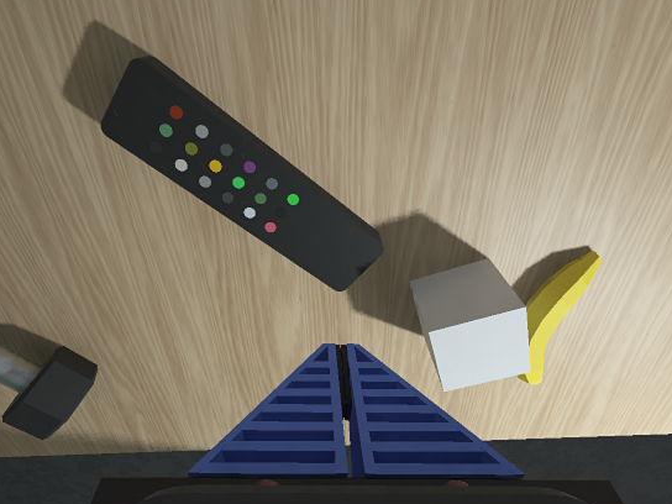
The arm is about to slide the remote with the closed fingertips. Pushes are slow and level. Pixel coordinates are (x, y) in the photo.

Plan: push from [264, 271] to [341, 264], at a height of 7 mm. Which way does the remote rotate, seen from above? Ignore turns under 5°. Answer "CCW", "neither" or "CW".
CCW
